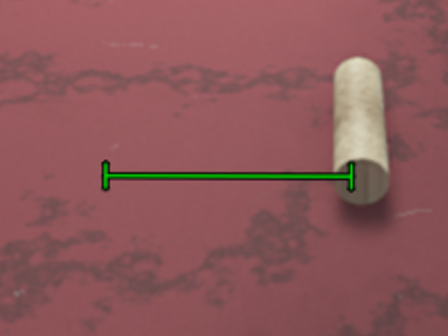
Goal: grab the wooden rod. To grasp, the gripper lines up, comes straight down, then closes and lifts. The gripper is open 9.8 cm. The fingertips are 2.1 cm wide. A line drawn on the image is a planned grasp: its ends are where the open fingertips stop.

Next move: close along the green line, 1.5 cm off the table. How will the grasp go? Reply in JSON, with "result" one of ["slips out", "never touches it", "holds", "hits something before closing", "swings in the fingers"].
{"result": "hits something before closing"}
